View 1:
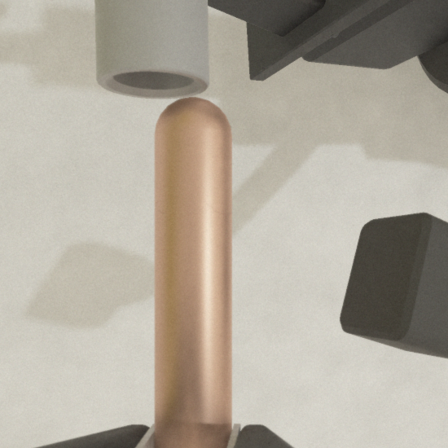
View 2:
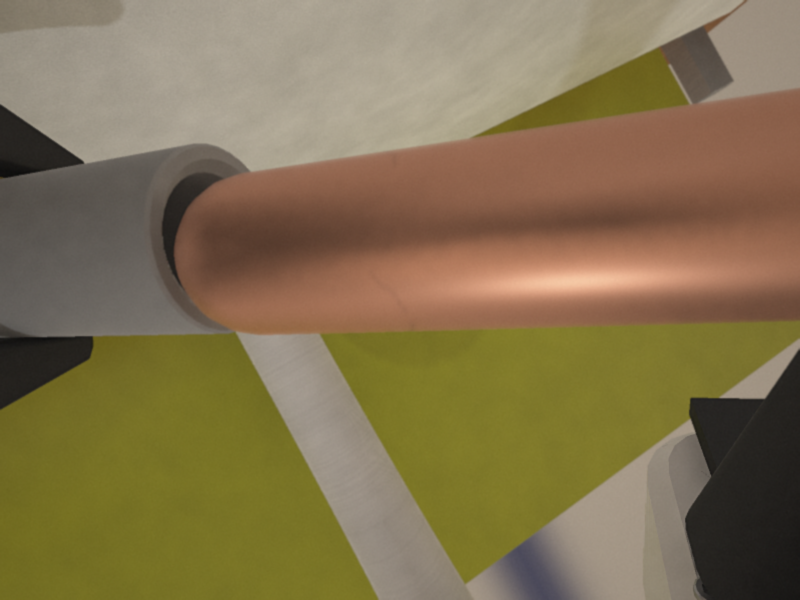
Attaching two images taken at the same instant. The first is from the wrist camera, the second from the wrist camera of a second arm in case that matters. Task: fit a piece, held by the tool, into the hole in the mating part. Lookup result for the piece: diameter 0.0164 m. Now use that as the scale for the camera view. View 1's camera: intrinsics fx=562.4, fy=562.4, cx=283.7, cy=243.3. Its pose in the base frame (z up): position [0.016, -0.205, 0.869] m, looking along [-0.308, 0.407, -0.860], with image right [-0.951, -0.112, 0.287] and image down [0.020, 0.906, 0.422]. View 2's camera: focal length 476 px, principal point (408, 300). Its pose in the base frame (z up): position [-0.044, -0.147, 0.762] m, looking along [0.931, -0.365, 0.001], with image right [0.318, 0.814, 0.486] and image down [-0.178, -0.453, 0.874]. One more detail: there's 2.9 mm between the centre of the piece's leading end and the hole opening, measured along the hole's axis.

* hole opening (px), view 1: (154, 85)
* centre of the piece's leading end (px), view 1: (193, 98)
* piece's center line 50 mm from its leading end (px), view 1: (193, 332)
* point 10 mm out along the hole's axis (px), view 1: (155, 132)
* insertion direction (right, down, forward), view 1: [-0.02, -1.00, 0.00]
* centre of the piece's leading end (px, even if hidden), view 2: (200, 260)
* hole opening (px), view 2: (226, 240)
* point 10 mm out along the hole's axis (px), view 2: (295, 233)
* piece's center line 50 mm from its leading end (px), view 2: (741, 212)
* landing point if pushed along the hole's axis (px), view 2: (179, 262)
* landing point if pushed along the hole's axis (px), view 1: (193, 85)

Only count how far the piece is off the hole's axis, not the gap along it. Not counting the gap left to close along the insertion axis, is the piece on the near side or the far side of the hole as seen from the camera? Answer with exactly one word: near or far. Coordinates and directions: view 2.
near

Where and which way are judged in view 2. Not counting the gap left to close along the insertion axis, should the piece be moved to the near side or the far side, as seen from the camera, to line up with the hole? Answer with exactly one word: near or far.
far

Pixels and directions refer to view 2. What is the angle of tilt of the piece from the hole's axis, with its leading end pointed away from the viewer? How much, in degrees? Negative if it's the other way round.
-1

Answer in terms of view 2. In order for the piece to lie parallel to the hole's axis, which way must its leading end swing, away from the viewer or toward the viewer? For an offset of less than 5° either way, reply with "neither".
neither

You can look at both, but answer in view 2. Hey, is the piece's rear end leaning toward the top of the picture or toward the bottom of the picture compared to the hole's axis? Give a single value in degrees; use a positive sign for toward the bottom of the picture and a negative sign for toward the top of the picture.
0

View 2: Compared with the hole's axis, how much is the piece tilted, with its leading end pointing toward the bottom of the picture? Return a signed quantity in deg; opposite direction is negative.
0
